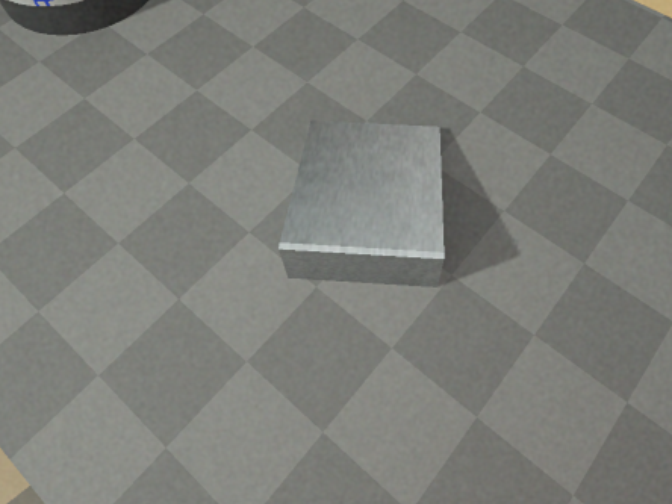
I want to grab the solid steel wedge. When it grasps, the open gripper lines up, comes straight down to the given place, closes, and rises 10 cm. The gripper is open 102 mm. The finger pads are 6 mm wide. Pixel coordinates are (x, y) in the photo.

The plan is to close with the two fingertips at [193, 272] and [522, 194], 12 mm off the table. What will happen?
It's held firmly, and lifts cleanly.
